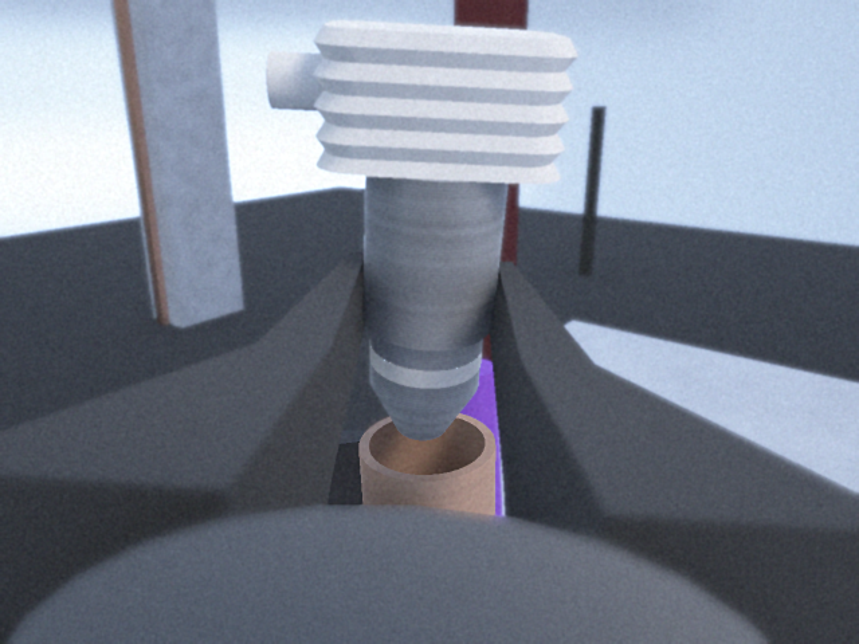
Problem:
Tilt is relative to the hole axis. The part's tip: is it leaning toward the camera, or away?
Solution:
away

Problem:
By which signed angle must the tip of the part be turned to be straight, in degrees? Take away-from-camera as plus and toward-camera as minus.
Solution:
-8°

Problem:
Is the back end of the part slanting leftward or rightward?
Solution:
It slants rightward.

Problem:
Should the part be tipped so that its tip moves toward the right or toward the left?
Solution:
Its tip should move toward the right.

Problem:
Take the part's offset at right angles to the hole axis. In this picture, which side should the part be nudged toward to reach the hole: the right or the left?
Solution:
It should be nudged toward the right.

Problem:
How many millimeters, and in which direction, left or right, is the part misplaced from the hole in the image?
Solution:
1.1 mm, left

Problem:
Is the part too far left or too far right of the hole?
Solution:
left

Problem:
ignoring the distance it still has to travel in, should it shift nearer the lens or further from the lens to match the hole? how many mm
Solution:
further from the lens, 1.8 mm

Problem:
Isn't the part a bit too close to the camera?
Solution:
Yes
